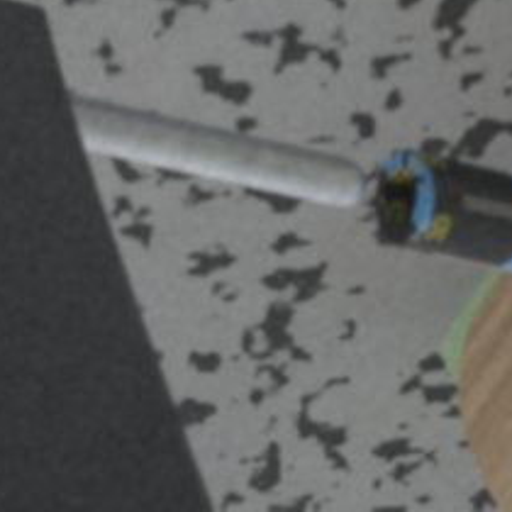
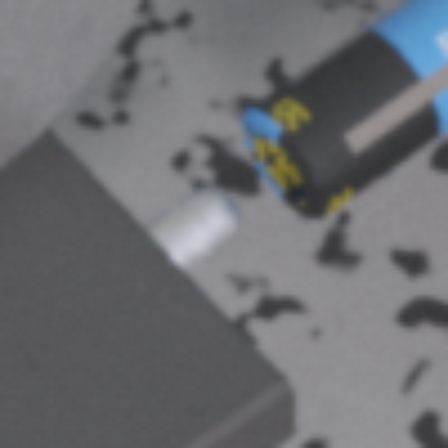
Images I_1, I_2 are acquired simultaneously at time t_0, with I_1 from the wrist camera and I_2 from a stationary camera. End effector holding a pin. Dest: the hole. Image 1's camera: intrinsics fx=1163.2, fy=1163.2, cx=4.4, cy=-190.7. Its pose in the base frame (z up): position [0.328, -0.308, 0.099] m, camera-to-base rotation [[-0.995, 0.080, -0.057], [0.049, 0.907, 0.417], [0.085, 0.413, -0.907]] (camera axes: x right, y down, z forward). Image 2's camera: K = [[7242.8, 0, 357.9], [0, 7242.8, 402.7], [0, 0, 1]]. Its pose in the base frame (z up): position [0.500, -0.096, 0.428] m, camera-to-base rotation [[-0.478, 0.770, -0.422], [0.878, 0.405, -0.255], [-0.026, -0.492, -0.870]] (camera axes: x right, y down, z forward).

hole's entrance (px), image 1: (400, 196)
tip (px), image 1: (361, 185)
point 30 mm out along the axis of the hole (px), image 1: (99, 127)
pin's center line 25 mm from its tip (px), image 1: (109, 128)
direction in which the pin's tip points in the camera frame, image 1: [0.94, 0.27, 0.21]
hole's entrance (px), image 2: (280, 168)
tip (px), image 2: (233, 203)
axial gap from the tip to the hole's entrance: 4.0 mm
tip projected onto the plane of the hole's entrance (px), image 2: (280, 170)
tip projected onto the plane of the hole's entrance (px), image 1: (398, 194)
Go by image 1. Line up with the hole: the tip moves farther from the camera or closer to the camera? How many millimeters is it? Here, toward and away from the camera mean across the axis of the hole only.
closer, 0.2 mm
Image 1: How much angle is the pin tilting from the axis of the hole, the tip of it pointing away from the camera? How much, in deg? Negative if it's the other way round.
0
